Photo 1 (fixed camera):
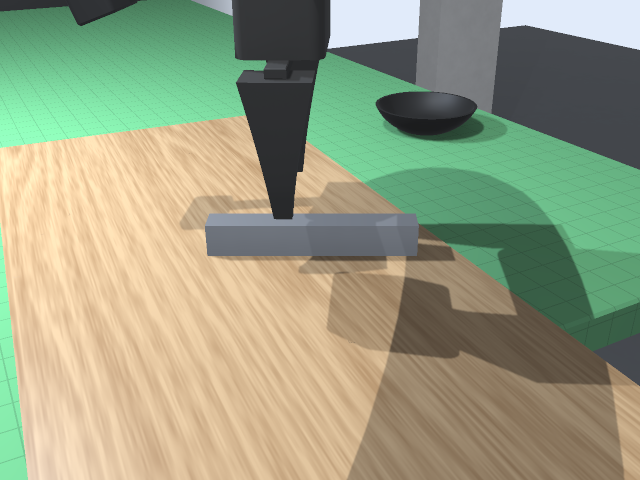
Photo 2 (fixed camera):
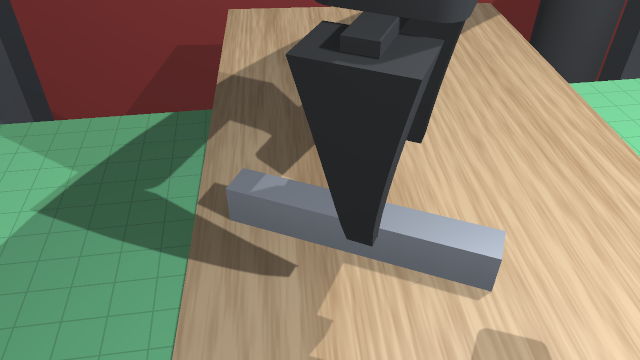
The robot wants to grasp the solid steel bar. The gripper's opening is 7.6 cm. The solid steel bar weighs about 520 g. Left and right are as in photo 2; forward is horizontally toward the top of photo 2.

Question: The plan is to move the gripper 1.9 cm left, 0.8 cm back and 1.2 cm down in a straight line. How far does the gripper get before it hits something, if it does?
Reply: All the way
